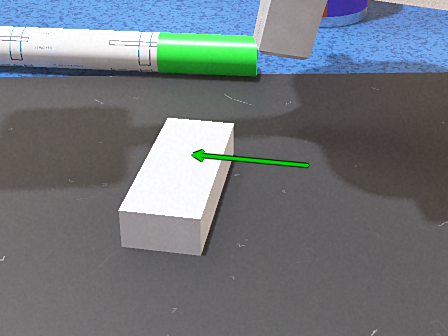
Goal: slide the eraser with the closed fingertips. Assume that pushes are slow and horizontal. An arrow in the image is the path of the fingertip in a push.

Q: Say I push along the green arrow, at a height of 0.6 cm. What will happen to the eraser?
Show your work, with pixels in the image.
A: The push goes from (307, 165) to (194, 154).
In the image, it goes mostly left.
The center of mass is at (182, 179).
The push's line passes above the center of mass.
Pushing left, above the center of mass, turns it counterclockwise.
Answer: It slides, and turns counterclockwise by about 30° (seen from above).
